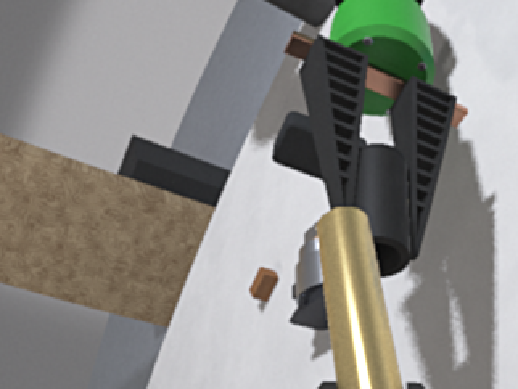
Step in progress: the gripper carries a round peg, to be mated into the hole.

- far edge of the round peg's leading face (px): (342, 236)
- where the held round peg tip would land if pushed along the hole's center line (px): (342, 211)
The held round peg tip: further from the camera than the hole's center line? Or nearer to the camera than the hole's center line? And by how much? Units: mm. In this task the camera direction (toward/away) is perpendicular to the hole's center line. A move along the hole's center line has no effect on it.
26 mm nearer
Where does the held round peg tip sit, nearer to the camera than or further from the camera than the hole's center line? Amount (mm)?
26 mm nearer
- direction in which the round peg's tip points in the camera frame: [-0.16, -0.74, 0.65]
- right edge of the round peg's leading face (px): (364, 220)
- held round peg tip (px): (342, 222)
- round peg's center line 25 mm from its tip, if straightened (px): (338, 279)
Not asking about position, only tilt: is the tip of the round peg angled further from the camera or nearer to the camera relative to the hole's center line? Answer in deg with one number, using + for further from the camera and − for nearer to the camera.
0
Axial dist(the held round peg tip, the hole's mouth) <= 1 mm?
no
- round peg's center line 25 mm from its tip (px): (351, 278)
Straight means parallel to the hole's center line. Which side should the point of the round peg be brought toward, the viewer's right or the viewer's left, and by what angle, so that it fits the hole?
The viewer's right, 10°
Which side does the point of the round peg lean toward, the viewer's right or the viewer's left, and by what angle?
The viewer's left, 10°
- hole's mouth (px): (376, 258)
